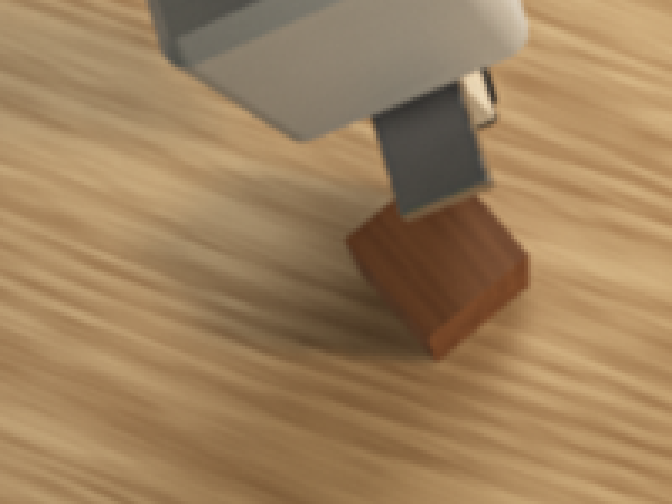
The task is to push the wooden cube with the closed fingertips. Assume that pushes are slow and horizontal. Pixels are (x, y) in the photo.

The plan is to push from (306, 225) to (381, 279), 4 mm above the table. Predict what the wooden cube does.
It slides, and turns counterclockwise by about 25° (seen from above).

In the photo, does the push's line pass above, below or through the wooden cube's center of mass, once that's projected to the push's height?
Below it

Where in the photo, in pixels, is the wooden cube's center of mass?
(440, 264)

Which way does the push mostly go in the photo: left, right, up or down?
right
